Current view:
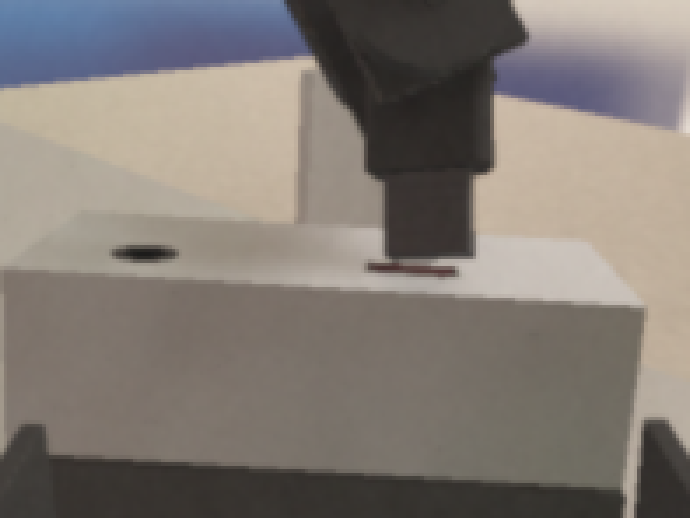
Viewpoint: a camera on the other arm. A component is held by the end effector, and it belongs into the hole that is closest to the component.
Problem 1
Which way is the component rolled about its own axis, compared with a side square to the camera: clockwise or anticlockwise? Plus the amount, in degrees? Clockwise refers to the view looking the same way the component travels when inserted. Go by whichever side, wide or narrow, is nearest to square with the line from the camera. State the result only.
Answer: 15° clockwise
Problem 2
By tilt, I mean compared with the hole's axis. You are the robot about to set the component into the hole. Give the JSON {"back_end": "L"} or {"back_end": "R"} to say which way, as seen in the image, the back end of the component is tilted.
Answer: {"back_end": "L"}
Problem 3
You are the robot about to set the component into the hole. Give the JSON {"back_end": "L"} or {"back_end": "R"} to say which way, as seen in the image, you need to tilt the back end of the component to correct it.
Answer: {"back_end": "R"}
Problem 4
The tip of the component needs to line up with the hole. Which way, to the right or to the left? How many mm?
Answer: 2.2 mm left
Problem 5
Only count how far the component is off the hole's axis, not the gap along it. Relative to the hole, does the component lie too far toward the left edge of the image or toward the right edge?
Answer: It lies too far toward the right edge.
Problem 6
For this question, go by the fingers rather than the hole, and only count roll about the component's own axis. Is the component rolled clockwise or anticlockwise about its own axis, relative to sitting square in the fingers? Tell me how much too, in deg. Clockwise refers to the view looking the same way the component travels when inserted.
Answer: 27° clockwise
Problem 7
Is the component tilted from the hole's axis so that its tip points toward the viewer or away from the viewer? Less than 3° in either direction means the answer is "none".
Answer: toward
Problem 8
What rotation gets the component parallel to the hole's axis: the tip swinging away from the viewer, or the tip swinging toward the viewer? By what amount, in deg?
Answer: 25° away
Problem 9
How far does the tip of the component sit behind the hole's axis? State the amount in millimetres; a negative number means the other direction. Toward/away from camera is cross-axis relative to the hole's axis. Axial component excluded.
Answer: -0.3
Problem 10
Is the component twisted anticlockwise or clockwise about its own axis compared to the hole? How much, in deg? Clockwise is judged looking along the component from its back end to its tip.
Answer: 19° clockwise
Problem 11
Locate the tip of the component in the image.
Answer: [429, 257]
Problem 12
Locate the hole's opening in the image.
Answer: [412, 269]
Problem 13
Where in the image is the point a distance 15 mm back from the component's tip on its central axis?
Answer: [429, 152]
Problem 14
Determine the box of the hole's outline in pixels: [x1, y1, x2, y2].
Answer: [365, 261, 460, 277]
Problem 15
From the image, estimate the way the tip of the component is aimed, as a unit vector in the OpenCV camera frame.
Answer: [-0.01, 0.98, -0.21]
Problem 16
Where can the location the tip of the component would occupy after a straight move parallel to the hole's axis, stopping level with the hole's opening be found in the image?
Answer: [428, 271]
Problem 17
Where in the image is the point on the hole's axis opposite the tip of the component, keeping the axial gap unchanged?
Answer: [413, 255]
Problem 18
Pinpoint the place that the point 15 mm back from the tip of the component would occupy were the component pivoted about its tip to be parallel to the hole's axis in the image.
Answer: [438, 149]
